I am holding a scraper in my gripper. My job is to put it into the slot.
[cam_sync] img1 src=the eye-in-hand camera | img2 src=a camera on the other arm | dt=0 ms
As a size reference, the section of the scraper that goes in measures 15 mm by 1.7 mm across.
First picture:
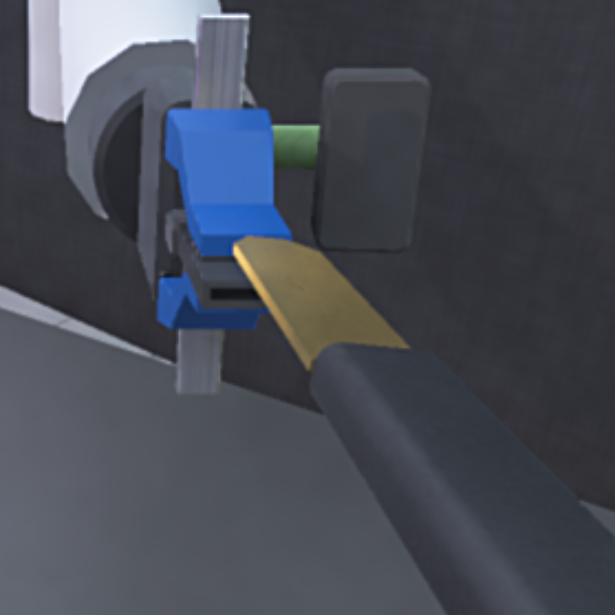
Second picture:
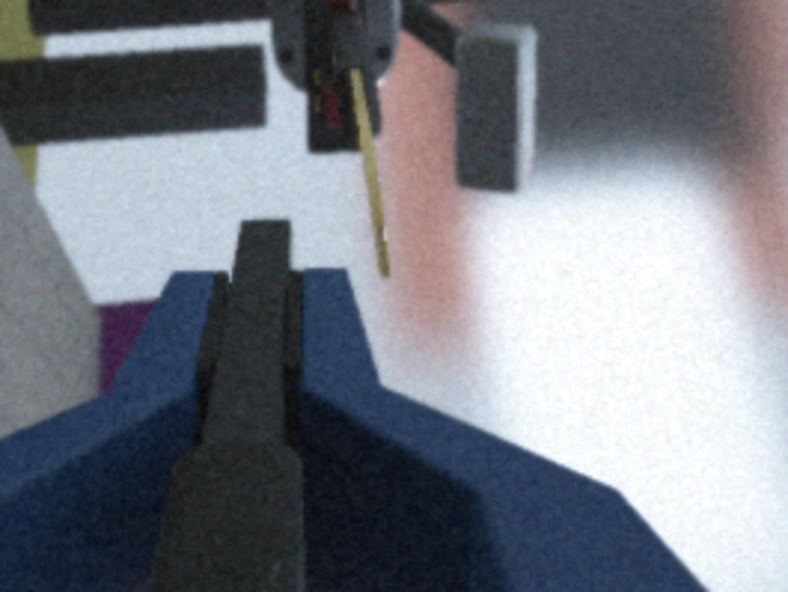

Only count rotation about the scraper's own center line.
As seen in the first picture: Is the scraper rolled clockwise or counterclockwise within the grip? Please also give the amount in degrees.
clockwise, 6 deg
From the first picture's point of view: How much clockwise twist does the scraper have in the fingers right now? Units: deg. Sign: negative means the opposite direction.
6
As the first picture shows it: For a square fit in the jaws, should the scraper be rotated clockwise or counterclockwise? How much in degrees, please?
counterclockwise, 6 deg
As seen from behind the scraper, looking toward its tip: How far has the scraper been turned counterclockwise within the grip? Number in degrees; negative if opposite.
-6
